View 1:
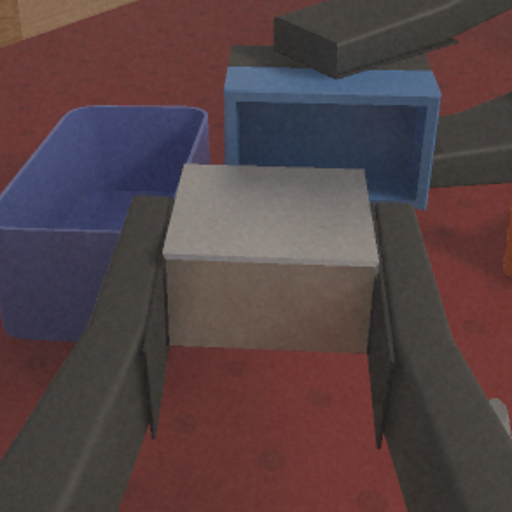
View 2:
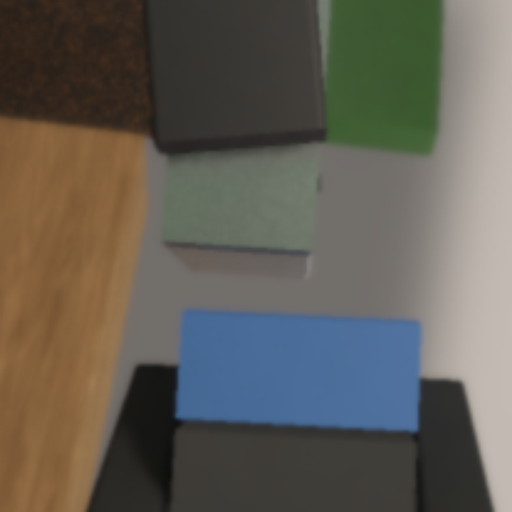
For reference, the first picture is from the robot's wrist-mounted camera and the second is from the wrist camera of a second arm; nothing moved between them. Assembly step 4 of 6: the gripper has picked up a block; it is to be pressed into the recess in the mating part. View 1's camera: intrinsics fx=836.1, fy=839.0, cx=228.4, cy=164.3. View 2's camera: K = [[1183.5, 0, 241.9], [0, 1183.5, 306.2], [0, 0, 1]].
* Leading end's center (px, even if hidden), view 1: (272, 207)
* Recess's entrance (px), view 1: (328, 152)
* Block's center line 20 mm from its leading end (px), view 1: (269, 269)
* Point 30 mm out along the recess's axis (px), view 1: (335, 242)
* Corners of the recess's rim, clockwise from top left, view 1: (236, 101), (427, 106), (415, 200), (235, 195)
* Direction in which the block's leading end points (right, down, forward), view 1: [0.07, -0.46, 0.89]
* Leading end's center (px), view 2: (242, 265)
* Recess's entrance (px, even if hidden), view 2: (301, 323)
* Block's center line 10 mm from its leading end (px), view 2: (248, 186)
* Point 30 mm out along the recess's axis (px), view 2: (313, 71)
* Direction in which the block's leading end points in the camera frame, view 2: [-0.07, 1.00, -0.06]
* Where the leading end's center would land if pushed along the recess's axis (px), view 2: (239, 324)
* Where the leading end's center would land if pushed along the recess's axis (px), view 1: (273, 186)
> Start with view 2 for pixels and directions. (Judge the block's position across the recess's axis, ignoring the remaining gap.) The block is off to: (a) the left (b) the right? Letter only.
a
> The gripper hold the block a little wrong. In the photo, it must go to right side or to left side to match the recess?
Right side
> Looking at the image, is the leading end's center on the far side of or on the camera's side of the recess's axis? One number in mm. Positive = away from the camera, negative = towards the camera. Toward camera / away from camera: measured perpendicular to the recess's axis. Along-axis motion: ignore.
10
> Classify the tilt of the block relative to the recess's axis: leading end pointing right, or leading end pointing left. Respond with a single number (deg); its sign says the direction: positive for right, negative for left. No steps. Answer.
-1
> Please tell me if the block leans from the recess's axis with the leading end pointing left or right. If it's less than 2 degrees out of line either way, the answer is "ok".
ok
